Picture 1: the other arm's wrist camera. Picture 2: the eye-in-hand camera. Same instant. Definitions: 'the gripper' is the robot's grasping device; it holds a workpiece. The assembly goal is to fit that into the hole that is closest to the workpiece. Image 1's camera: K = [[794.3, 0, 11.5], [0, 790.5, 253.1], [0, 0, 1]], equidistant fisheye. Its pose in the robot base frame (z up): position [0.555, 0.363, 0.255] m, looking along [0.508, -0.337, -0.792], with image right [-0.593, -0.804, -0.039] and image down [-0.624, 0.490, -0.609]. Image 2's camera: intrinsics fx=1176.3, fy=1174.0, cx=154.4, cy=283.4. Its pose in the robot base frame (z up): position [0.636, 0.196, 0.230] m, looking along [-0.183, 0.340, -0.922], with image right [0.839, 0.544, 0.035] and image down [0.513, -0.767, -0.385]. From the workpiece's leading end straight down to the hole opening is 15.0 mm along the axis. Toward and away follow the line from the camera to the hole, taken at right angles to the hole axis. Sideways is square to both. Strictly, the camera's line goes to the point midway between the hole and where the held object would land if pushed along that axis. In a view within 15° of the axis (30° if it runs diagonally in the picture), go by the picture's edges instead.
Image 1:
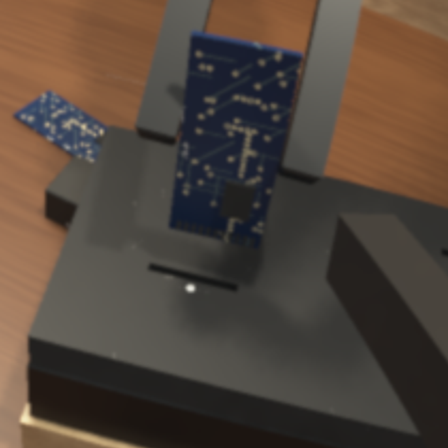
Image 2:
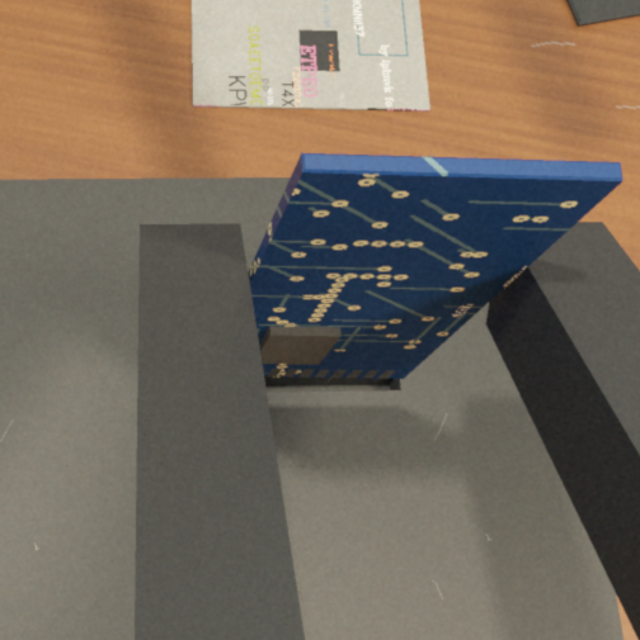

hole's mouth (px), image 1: (193, 277)
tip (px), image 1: (213, 237)
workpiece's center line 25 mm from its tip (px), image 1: (226, 167)
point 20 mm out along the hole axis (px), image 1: (204, 232)
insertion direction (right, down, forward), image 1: [0.04, 0.61, 0.79]
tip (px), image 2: (305, 371)
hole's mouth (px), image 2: (307, 382)
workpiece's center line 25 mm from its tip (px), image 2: (352, 311)
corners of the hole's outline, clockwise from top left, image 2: (213, 374), (399, 371), (401, 390), (213, 393)
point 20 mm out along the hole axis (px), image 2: (332, 332)
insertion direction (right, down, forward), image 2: [-0.03, 0.38, 0.92]
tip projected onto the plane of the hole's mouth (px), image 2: (288, 406)
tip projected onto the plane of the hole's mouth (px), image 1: (205, 270)
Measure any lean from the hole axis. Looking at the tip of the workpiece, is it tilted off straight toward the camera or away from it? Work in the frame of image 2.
Away
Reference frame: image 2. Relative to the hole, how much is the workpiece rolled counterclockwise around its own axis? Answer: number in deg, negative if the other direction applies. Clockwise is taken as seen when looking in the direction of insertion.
-1.1
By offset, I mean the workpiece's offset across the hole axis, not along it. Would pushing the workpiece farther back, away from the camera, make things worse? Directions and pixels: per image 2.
No
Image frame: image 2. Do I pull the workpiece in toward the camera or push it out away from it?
Push it out away from the camera, 4.3 mm.
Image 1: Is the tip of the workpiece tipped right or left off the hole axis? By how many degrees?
right, 2.2 degrees
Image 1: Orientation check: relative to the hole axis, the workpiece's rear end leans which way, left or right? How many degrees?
left, 2.2 degrees
